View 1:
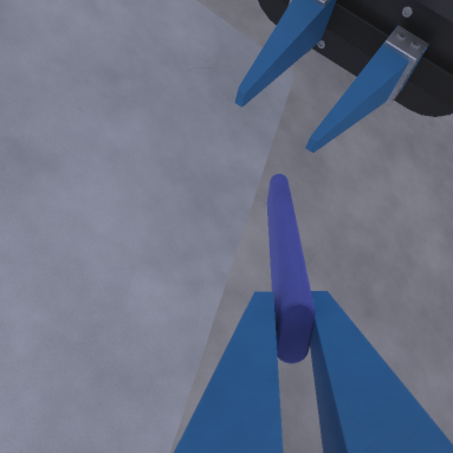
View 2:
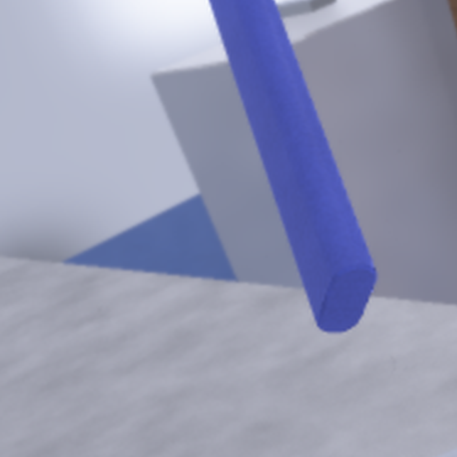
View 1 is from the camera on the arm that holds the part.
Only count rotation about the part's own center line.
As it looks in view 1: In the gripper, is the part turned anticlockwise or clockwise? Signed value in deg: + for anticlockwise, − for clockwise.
-8
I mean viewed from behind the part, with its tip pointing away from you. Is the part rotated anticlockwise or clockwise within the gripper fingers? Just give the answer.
clockwise
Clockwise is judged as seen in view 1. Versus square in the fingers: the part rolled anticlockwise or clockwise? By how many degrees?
clockwise, 8°
